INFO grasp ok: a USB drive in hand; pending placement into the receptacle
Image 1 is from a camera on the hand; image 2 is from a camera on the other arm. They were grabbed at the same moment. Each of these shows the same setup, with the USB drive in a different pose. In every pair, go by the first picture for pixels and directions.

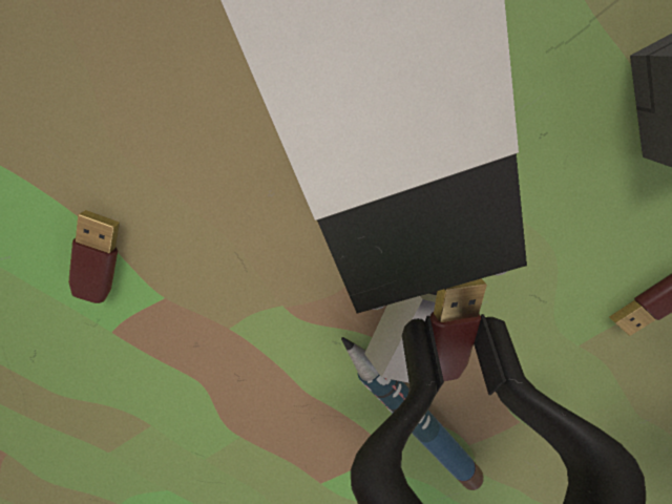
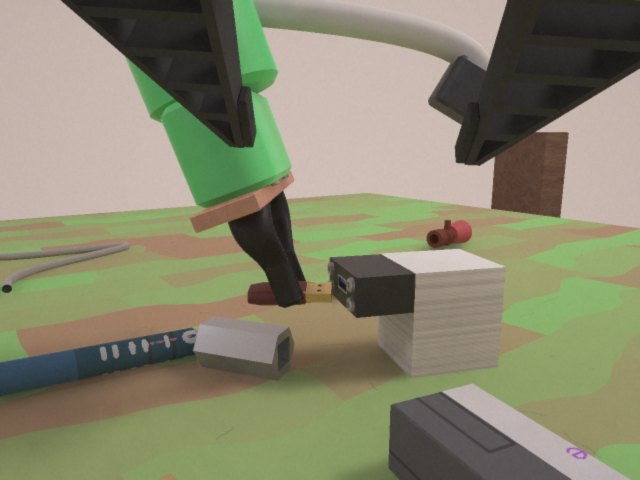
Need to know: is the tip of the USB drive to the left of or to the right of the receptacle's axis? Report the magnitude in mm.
right, 7.0 mm

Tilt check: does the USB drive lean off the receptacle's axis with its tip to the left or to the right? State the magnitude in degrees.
right, 19°

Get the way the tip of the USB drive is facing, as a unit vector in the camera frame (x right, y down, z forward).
[-0.02, -0.84, -0.54]

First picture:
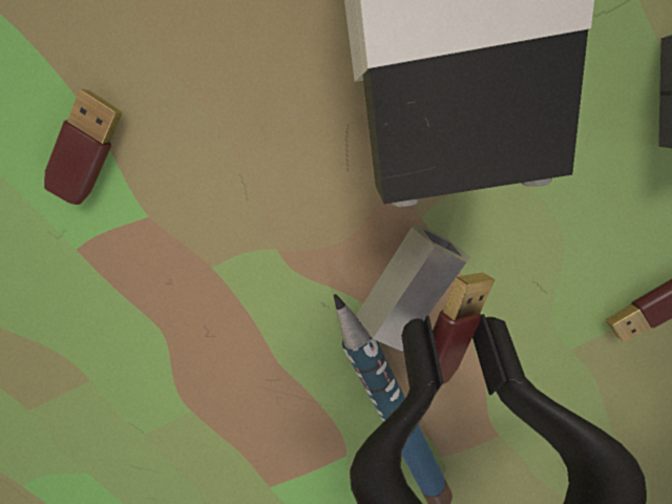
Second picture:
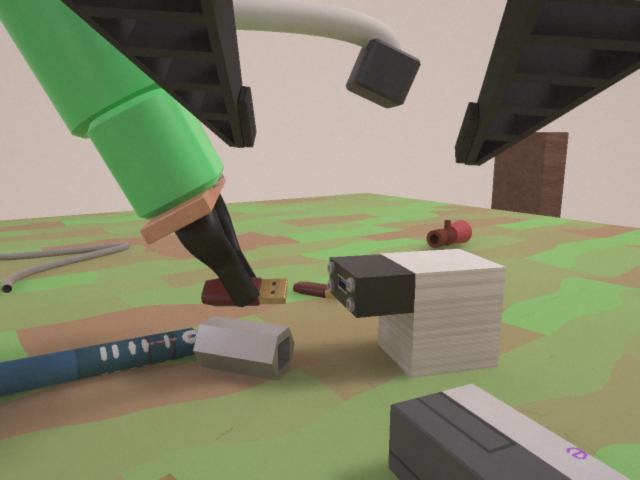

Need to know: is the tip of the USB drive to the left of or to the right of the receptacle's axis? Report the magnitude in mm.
right, 2.2 mm

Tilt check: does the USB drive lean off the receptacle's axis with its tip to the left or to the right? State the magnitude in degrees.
right, 20°

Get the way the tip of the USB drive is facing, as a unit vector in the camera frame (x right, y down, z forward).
[0.19, -0.89, -0.42]
